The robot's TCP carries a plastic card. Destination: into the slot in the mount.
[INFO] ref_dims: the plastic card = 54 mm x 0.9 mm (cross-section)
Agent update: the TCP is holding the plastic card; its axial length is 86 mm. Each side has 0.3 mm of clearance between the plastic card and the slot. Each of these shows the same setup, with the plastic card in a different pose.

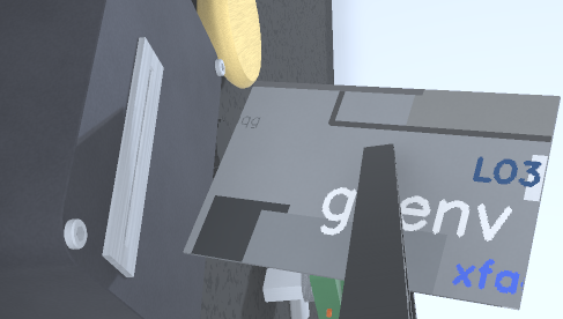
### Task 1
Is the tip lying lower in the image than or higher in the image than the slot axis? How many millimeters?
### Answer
5.3 mm lower

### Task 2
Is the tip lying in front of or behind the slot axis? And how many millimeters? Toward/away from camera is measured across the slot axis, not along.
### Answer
5.0 mm behind

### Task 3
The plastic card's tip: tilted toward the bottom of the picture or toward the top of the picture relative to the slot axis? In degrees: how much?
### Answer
9° up

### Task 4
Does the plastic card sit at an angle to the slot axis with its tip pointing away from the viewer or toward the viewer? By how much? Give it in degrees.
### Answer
19° away

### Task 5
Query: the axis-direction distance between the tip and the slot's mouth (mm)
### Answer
20.2

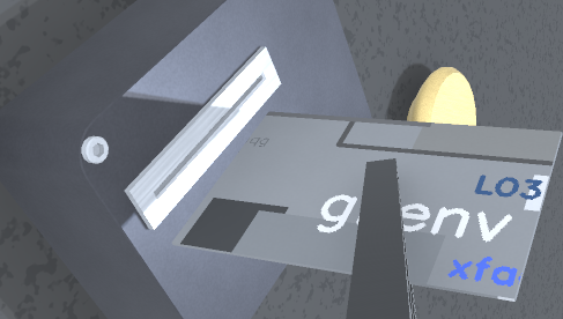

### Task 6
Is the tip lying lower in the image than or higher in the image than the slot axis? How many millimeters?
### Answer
11.3 mm lower

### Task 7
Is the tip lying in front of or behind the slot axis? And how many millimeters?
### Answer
4.6 mm in front

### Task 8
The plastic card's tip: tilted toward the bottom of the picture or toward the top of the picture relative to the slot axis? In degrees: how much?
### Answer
1° up

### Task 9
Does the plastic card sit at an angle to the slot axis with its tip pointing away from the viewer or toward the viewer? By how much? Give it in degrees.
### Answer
6° toward

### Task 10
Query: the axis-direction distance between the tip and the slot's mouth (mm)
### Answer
8.9

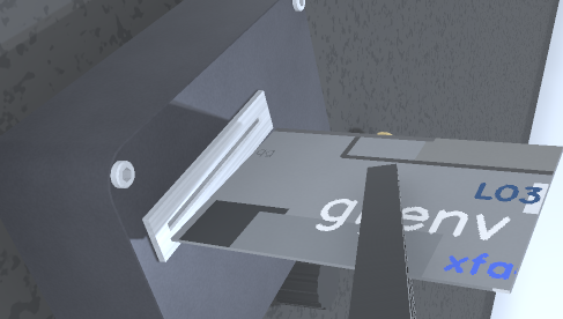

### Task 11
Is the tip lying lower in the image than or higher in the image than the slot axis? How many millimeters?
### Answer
3.2 mm lower

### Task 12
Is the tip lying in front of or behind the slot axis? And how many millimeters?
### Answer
4.7 mm in front

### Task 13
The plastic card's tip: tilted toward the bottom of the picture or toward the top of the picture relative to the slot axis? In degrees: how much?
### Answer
2° up

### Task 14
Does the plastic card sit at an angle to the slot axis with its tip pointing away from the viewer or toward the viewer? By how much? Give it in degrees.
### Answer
5° away

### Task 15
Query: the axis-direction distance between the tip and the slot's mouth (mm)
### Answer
6.0

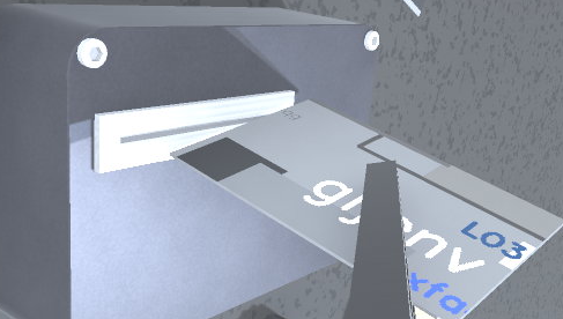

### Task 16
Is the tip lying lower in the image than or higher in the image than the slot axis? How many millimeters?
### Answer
4.1 mm higher

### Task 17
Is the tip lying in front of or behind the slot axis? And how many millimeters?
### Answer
12.0 mm behind

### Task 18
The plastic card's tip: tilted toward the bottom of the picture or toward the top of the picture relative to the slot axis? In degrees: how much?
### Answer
8° up

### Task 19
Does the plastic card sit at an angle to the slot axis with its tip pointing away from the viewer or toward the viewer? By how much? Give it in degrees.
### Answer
3° toward

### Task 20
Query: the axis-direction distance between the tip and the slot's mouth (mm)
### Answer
1.5

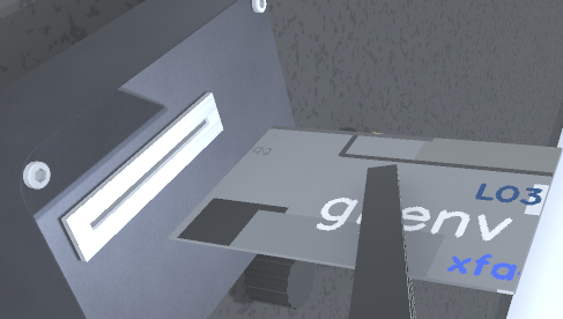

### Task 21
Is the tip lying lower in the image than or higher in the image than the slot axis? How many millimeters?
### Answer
0.0 mm

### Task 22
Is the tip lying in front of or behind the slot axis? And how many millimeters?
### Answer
0.0 mm

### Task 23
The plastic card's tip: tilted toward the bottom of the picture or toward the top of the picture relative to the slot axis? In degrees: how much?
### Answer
0°

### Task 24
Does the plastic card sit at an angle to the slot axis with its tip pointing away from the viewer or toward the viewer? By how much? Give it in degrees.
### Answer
0°

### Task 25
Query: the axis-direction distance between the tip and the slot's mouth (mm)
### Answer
24.2

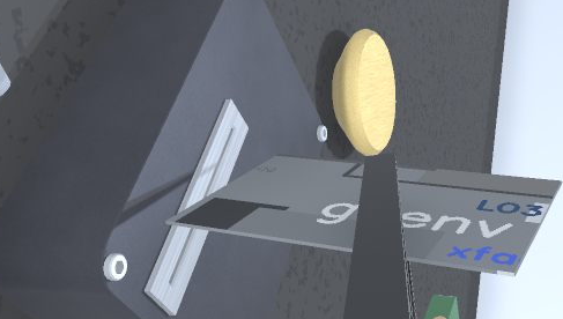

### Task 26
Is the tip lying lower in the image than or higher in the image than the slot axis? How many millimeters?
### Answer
4.4 mm higher

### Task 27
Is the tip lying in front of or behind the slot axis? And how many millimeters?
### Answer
5.8 mm in front

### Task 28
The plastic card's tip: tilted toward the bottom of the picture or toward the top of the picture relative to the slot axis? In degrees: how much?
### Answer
6° up

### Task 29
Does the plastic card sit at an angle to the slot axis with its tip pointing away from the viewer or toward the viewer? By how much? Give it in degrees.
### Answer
4° away

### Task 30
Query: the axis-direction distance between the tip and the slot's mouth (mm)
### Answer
11.1

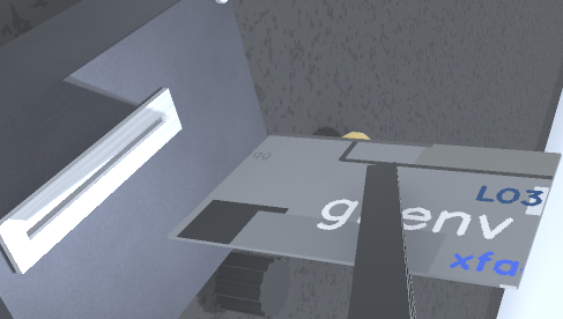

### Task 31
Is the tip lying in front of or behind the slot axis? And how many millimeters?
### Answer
18.4 mm behind

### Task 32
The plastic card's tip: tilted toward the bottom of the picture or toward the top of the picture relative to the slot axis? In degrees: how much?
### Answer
0°

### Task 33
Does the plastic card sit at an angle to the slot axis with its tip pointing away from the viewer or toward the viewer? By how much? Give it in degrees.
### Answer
0°

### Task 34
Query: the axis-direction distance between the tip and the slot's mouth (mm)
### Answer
25.7

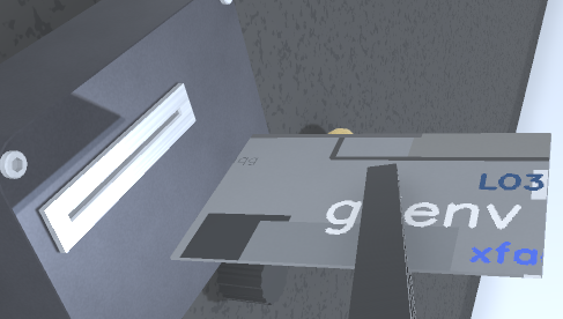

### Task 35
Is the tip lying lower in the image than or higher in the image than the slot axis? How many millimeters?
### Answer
7.1 mm lower

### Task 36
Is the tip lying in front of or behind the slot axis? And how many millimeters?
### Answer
3.1 mm in front

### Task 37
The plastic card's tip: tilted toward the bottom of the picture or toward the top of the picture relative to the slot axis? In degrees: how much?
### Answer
2° down

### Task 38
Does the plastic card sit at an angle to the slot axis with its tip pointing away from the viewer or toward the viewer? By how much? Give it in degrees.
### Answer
3° toward

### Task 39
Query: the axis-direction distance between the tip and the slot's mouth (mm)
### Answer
30.3
